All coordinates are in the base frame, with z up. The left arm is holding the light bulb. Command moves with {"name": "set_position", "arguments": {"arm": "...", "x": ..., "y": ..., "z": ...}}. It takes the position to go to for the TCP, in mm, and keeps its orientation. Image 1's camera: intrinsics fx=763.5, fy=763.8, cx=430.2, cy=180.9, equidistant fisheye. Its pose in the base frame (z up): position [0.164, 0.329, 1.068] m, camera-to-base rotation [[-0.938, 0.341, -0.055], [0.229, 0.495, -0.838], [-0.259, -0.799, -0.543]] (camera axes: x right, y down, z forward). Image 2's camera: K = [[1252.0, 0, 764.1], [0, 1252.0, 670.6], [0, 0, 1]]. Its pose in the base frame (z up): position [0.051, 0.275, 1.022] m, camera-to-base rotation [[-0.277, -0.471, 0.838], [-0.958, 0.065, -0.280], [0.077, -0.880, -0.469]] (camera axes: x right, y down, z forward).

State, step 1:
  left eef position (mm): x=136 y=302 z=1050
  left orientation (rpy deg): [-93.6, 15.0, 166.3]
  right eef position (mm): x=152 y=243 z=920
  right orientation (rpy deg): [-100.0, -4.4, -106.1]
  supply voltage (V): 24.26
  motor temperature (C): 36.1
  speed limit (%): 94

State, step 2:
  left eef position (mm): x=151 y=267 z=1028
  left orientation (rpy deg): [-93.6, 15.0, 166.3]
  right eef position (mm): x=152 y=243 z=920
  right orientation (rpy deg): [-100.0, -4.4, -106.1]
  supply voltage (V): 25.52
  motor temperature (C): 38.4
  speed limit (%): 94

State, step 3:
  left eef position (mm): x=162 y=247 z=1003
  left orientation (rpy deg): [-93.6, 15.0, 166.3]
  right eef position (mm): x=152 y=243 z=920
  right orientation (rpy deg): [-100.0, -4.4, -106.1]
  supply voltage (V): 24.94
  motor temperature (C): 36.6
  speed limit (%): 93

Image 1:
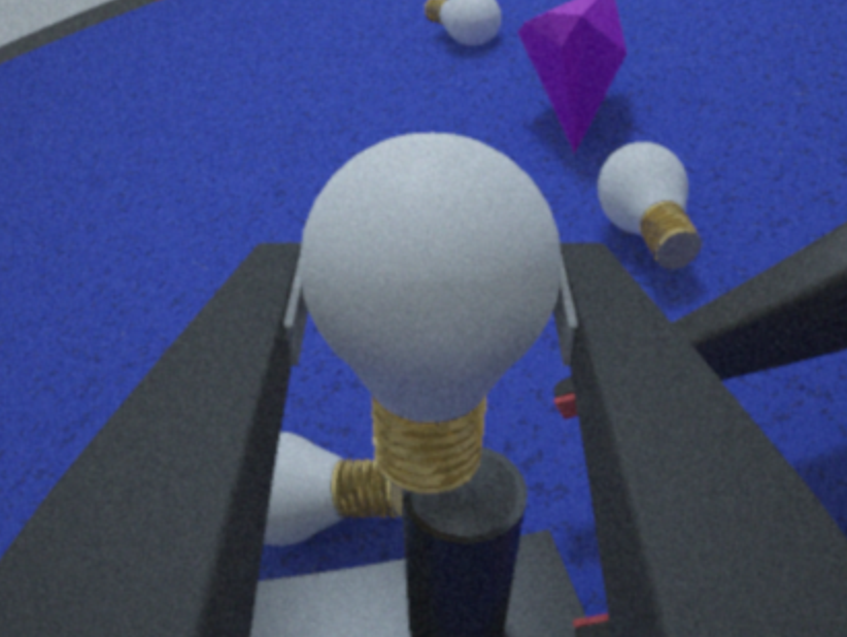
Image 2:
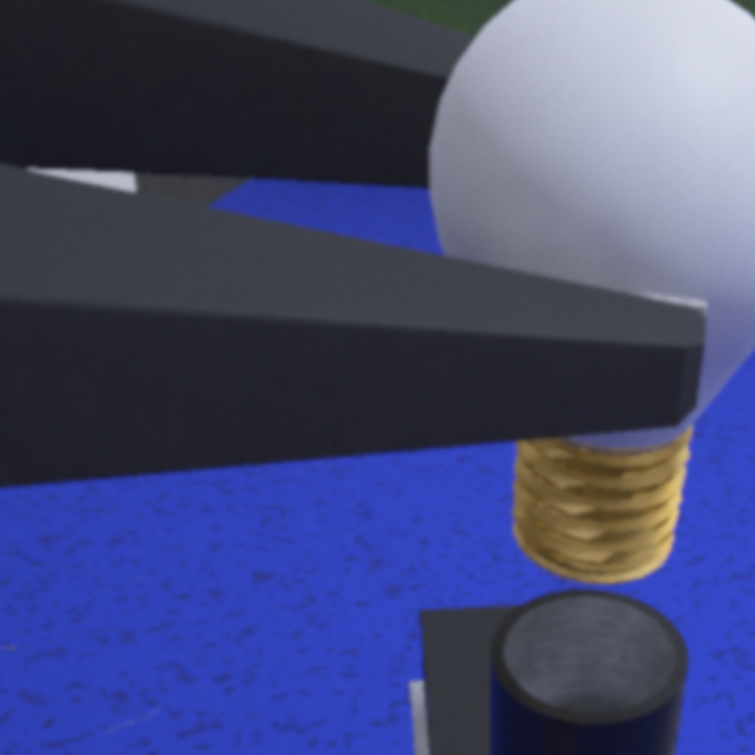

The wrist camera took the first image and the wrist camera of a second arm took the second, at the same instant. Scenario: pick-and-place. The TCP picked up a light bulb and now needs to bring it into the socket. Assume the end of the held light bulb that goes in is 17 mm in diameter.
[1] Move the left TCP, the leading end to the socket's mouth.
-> {"name": "set_position", "arguments": {"arm": "left", "x": 159, "y": 248, "z": 991}}
